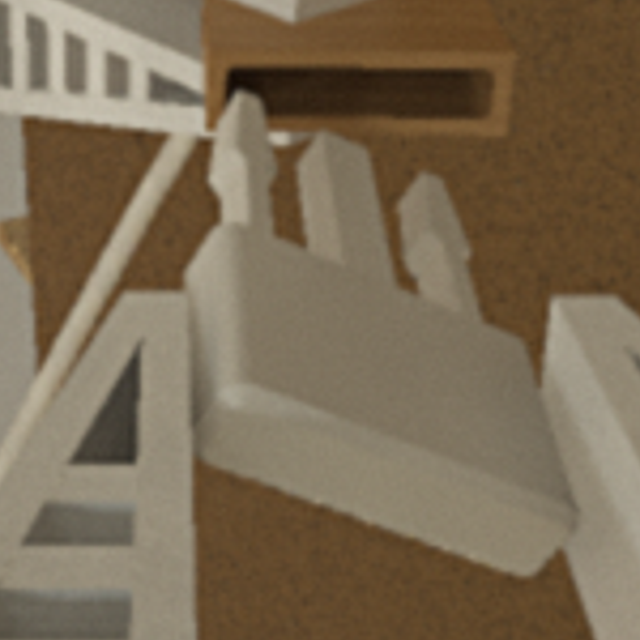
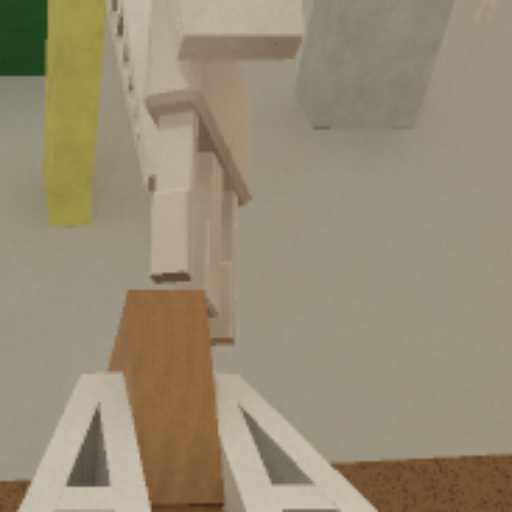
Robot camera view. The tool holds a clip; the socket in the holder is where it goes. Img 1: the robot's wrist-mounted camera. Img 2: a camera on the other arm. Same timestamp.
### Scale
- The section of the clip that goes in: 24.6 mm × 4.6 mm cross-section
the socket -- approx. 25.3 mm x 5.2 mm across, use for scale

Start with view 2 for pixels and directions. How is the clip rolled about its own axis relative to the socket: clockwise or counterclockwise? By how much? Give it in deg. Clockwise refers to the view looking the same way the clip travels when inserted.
26 degrees clockwise
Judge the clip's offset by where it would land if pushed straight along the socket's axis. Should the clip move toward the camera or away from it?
away
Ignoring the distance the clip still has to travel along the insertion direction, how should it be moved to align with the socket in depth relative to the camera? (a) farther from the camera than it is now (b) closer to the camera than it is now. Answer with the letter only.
a
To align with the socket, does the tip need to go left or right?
Left
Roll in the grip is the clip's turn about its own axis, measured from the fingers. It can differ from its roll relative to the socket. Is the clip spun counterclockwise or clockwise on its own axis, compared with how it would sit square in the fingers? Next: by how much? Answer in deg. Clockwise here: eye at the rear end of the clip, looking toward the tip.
26 degrees clockwise
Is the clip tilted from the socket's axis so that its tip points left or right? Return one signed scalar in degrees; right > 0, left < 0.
-7
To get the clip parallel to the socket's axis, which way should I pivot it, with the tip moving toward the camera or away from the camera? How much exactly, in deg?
1 degree away
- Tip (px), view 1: (331, 154)
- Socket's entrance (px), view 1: (359, 92)
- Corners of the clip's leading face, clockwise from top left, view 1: (238, 89), (444, 180), (419, 215), (215, 127)
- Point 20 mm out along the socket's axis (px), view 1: (389, 196)
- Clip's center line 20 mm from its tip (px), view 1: (355, 291)
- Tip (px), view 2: (195, 311)
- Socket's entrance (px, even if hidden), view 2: (150, 336)
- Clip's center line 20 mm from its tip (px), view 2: (200, 172)
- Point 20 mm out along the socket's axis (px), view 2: (141, 195)
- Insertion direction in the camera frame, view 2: [0.01, 0.88, -0.47]
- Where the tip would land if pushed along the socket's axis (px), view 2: (196, 329)
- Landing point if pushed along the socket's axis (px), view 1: (328, 143)
